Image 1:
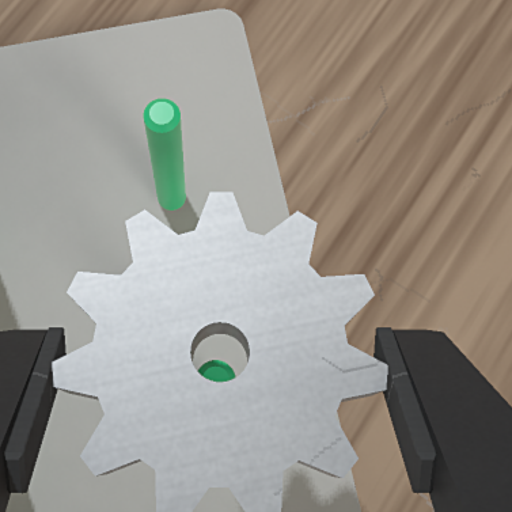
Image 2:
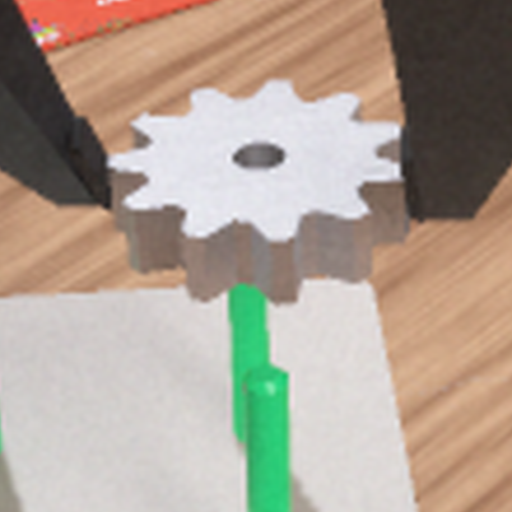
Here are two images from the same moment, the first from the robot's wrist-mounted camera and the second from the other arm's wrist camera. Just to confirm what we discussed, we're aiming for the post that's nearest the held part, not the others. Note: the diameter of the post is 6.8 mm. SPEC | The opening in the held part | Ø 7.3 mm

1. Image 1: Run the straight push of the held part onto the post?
Yes. It's lined up and straight, so guide it straight on.
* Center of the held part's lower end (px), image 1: [220, 361]
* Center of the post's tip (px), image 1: [215, 380]
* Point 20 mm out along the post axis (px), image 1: [217, 367]
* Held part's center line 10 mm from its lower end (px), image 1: [220, 352]
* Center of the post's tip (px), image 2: [265, 372]
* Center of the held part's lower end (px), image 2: [262, 219]
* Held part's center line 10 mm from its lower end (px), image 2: [259, 158]
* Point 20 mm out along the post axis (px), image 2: [262, 261]
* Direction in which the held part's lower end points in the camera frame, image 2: [0.05, 0.87, 0.48]
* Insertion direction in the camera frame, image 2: [0.03, 0.87, 0.49]
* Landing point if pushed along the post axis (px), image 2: [267, 372]
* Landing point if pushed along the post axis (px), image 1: [216, 379]
